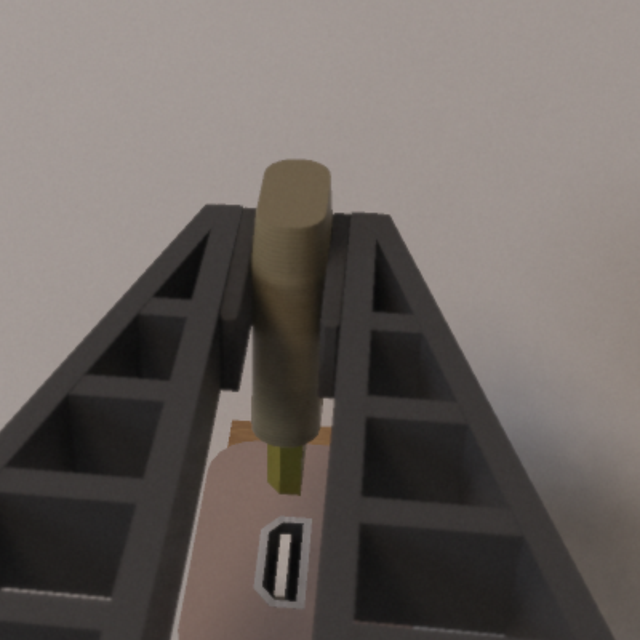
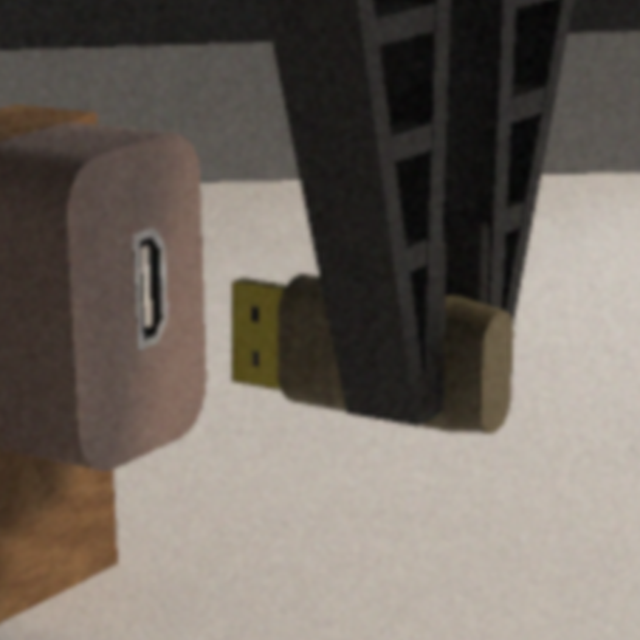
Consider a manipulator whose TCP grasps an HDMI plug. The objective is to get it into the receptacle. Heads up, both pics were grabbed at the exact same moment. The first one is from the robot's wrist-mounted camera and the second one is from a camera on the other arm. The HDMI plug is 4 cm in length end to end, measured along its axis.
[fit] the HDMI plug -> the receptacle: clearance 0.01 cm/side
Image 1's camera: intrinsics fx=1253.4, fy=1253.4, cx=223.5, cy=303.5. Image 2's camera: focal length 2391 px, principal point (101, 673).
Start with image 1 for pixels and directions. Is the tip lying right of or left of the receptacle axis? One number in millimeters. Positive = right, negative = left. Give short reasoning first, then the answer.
Tip at (287, 458), receptacle at (282, 560)
Gap along the axis ≈ 15.0 mm
Pushed straight in, it lands at (285, 539)
Its miss has a component of 2.4 px right
Scale that way ≈ 7.34 px/mm
Offset = 2.4 / 7.34 = 0.3 mm
So: 0.3

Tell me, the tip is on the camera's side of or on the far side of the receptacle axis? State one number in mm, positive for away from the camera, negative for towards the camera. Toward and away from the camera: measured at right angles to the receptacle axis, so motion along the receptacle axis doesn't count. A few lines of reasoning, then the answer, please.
Image 1: tip at (287, 458), receptacle at (282, 560)
Image 2: tip at (239, 328), receptacle at (151, 287)
Let g be the gap along the axis, d the offset away from image 1's camera, and s the offset to the right in image 1
s ≈ 0.3 mm
In image 1 it looks 13.0 mm out along the axis: 0.68 g + 0.73 d = 13.0
In image 2 it looks 3.7 mm across the axis (down is positive): 0.93 d + 0.37 s = 3.7
Solving: g = 15.0 mm, d = 3.9 mm
So: 3.9

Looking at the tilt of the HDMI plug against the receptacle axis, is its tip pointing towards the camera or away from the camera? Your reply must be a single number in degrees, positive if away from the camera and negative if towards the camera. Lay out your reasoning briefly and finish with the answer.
Tip at (287, 458)
30 mm back along its center line: (292, 266)
If it were straight, that would be at (292, 268)
The difference has a component of 1.7 px away from the camera
At about 4.75 px/mm, that's 1.7 / 4.75 = 0.4 mm
Its rear end leans asin(0.4 / 30) = 1° that way, so its tip points towards the camera
So: -1

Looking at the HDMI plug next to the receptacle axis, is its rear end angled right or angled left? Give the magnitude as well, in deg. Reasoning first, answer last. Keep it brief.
Tip at (287, 458)
30 mm back along its center line: (292, 266)
If it were straight, that would be at (292, 268)
The difference has a component of 0.2 px right
At about 8.56 px/mm, that's 0.2 / 8.56 = 0.0 mm
Its rear end leans asin(0.0 / 30) = 0° that way
So: 0°
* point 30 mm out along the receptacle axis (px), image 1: (286, 388)
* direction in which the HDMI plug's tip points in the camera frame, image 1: [0.01, 0.82, 0.57]
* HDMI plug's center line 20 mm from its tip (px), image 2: (363, 349)
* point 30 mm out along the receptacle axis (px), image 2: (332, 314)
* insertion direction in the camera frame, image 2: [-0.79, -0.21, 0.58]
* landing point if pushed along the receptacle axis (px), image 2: (151, 314)

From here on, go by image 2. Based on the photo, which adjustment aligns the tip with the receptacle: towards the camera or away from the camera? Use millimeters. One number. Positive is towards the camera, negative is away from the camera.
1.1

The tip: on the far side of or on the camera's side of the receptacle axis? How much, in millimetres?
far side, 1.1 mm
